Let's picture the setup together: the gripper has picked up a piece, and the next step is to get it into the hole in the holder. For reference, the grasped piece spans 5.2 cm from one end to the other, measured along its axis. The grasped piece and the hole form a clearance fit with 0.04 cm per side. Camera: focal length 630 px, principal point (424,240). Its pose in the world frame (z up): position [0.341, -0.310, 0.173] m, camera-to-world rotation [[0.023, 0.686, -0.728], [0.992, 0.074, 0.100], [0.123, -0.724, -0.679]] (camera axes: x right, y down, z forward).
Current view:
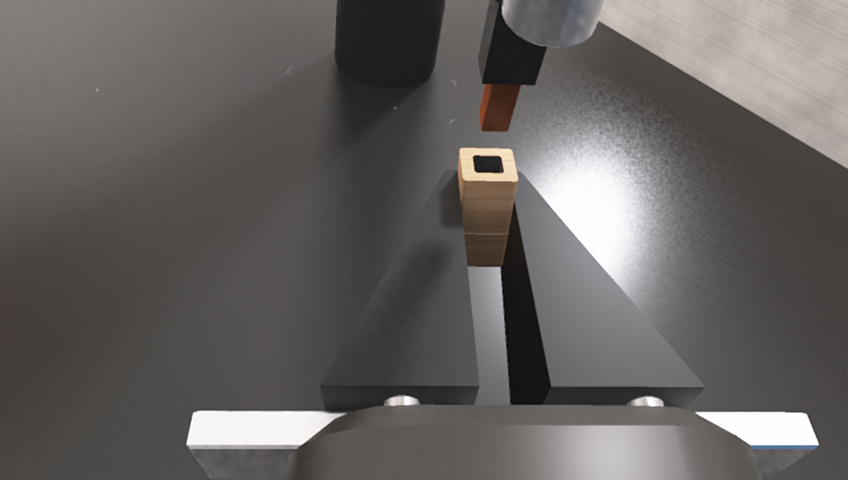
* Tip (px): (493,121)
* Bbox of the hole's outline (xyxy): [472, 155, 504, 173]
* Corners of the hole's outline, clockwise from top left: (472,155), (501,155), (504,173), (474,172)
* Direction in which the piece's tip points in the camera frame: [-0.08, 0.53, 0.84]
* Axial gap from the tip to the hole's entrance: 8.9 mm
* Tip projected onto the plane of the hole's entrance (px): (488,159)
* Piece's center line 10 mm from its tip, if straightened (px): (499,74)
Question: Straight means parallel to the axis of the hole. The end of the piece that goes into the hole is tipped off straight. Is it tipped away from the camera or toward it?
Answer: away
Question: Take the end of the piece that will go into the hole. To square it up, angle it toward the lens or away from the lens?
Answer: Toward the lens
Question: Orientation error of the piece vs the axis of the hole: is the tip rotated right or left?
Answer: Left
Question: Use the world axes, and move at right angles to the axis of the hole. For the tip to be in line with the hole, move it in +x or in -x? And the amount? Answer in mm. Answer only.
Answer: 1.5 mm +x
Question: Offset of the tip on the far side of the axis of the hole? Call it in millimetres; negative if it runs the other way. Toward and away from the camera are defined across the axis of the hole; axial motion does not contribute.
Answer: 1.5
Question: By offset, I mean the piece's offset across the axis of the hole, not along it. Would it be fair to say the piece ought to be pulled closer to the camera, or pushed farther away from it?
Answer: pulled
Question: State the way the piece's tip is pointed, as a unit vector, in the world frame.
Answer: [-0.25, 0.04, -0.97]
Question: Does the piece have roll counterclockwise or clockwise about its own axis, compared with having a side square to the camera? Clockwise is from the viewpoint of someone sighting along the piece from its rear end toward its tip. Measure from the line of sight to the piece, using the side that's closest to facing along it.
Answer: Counterclockwise
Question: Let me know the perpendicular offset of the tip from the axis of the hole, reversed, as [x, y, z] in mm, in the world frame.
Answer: [1.5, -0.1, 0.0]
